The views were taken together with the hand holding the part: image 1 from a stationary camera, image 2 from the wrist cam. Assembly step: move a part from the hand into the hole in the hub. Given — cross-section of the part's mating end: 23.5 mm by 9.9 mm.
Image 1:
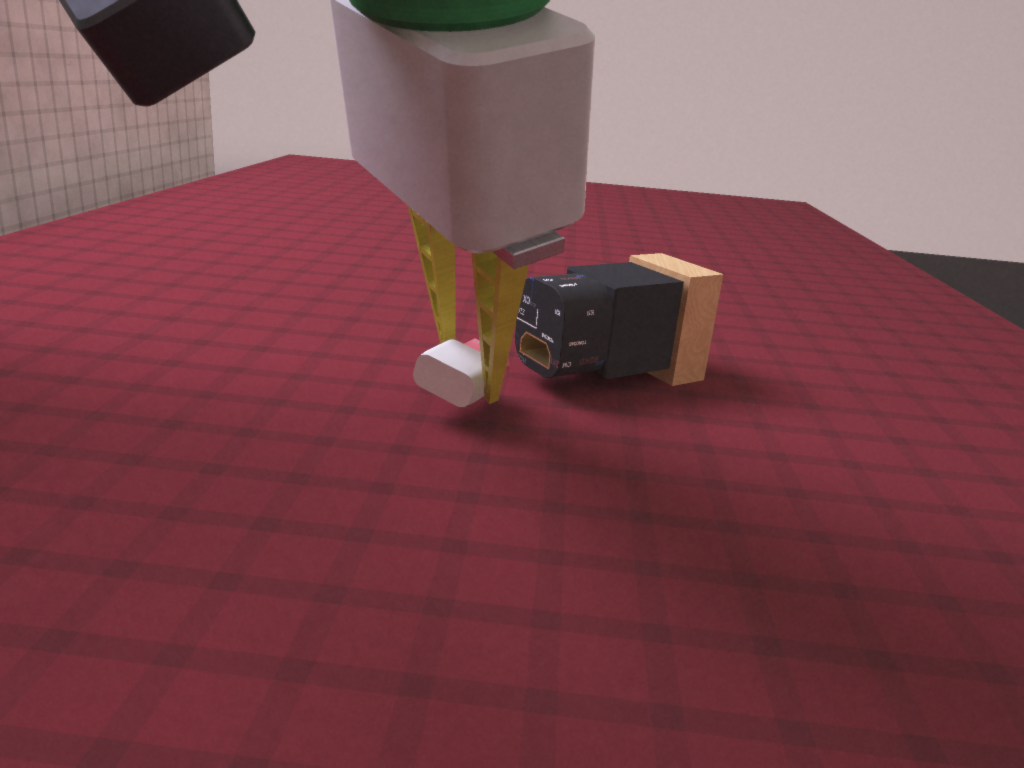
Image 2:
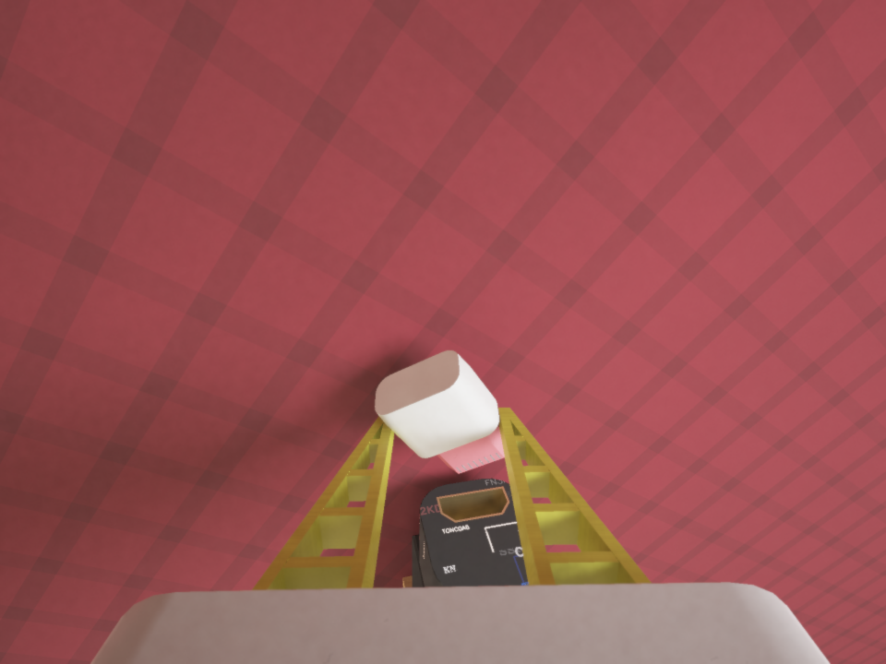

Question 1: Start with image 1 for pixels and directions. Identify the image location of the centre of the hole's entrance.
(535, 348)

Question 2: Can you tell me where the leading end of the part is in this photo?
(487, 355)

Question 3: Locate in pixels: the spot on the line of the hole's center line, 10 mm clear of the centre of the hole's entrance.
(517, 351)

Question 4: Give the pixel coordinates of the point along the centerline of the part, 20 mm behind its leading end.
(466, 367)

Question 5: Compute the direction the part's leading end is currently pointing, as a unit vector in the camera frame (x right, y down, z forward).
[0.43, -0.29, 0.86]

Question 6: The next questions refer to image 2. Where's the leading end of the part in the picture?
(480, 453)

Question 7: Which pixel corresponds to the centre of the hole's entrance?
(474, 504)

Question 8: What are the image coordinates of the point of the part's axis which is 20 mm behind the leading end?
(450, 420)

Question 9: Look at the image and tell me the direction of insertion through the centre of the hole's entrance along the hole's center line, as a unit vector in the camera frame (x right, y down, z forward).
[-0.03, 0.83, 0.55]

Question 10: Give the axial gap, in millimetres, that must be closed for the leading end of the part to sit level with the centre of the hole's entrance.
25.8 mm

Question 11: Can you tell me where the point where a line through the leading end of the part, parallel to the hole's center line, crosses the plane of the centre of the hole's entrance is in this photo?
(474, 504)

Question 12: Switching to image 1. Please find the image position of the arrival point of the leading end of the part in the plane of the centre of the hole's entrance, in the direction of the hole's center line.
(534, 348)

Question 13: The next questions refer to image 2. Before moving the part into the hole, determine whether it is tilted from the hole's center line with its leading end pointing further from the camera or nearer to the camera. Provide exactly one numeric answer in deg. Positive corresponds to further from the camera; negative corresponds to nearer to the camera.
14

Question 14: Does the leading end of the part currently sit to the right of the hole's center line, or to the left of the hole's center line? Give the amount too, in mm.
0.1 mm right

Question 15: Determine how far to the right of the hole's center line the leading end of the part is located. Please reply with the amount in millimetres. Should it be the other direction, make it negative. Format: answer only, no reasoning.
0.1

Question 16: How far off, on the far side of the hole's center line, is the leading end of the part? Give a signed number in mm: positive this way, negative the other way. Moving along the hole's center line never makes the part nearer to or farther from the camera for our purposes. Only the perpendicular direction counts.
0.1

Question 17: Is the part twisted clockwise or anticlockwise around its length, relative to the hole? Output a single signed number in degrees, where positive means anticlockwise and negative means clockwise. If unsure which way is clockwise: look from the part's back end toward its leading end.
-13

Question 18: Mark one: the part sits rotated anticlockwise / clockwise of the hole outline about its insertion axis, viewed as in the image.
clockwise

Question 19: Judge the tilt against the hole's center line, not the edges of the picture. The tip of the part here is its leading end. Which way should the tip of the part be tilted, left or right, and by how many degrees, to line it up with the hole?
Left, 30 degrees

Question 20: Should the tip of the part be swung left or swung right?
It should be swung left.

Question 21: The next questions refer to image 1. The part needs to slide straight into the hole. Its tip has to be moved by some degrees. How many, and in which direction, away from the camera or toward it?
31 degrees, toward the camera.
